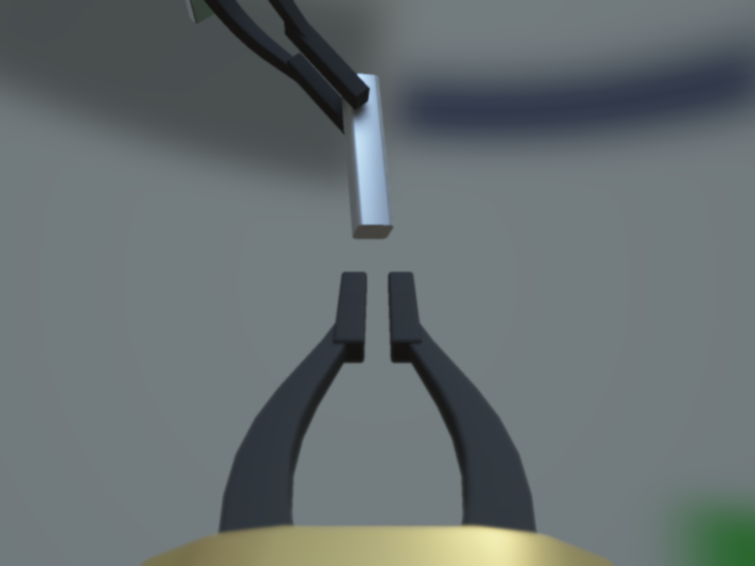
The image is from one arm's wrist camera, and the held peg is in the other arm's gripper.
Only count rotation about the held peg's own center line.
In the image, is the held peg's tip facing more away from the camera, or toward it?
Toward

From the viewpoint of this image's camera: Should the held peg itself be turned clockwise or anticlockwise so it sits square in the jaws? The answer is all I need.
Anticlockwise
